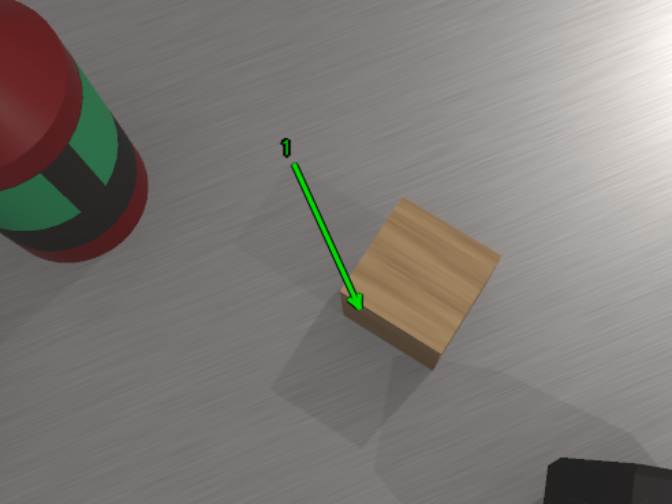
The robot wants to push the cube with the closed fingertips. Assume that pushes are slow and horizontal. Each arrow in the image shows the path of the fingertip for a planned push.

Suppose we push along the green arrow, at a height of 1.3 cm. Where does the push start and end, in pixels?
From (294, 165) to (359, 307)

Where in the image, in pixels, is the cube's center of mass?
(418, 287)

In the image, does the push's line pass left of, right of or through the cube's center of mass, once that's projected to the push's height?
Left of it

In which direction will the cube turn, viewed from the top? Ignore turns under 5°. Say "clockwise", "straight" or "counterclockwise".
counterclockwise
